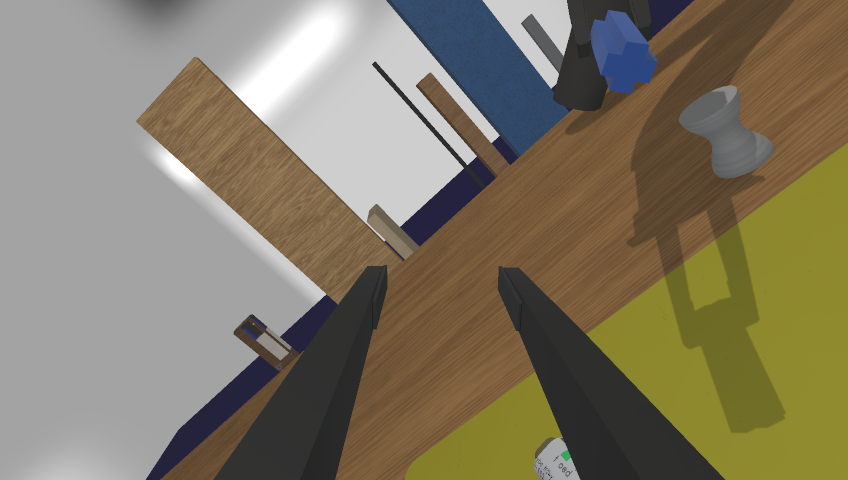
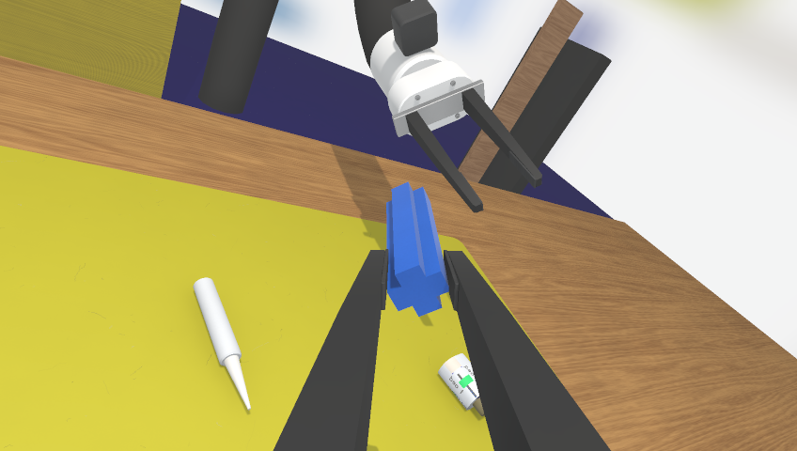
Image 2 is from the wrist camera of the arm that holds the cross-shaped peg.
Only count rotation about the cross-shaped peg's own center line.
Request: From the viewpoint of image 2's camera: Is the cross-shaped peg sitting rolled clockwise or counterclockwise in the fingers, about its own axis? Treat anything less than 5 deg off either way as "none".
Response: Counterclockwise
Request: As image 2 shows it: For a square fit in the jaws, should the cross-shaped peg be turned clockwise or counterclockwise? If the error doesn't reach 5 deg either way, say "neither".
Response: Clockwise
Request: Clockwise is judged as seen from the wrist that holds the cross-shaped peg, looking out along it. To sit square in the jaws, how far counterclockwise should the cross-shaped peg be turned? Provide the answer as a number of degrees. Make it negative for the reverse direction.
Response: -25
